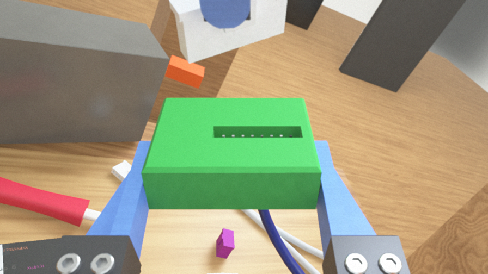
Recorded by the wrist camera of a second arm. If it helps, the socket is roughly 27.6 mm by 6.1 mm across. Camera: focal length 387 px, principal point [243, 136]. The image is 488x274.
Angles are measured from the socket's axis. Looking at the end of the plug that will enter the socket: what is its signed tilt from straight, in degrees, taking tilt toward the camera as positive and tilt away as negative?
-15°
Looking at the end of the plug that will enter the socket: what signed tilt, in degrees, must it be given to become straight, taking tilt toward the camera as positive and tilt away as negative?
15°
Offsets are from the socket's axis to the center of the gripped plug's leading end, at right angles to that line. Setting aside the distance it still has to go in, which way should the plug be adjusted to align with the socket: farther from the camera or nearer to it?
Farther
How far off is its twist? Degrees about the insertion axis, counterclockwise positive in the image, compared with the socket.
+27
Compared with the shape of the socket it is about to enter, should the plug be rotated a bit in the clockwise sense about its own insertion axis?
Yes
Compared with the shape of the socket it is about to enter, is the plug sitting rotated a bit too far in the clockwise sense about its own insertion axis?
No
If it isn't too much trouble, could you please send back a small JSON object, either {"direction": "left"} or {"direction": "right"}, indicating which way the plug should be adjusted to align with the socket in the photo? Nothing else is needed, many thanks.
{"direction": "right"}
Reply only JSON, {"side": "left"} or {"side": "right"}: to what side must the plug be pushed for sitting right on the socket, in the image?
{"side": "right"}
